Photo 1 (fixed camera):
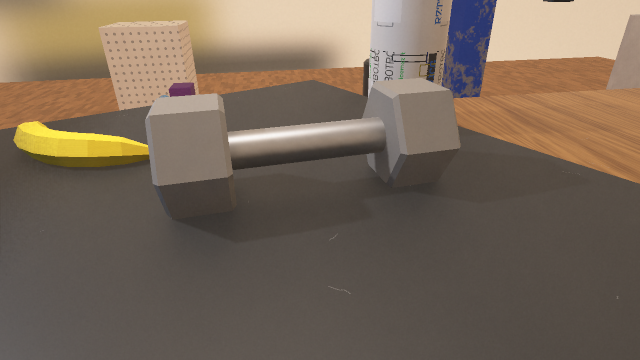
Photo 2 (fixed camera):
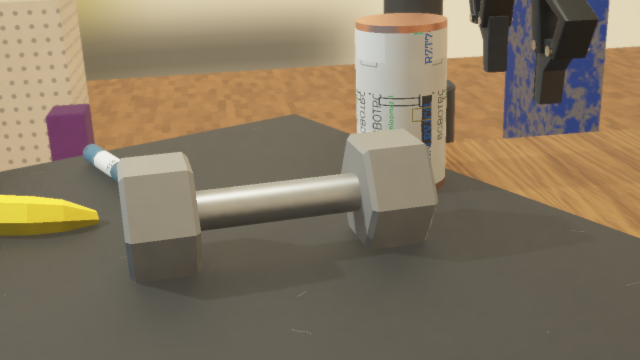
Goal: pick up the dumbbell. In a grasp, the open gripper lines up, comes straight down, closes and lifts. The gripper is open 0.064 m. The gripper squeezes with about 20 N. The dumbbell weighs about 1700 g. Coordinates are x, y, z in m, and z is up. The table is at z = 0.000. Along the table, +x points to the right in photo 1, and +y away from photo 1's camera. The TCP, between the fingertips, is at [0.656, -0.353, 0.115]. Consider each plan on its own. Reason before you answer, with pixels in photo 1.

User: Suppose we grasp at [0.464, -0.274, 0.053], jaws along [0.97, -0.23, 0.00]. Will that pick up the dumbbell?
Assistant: Open fingertips: [164, 106] and [254, 111]
Their height above the table: 0.053 m
Way in: clear.
The fingers overlap it by 0.011 m from their tips.
They meet a corner or a slope.
That's too steep for friction to hold.
Answer: No.

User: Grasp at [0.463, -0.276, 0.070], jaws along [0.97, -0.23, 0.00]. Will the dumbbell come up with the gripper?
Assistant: Open fingertips: [157, 81] and [250, 85]
Their height above the table: 0.070 m
Way in: clear.
Between the pads: nothing. They close 0.005 m short of it.
Answer: No
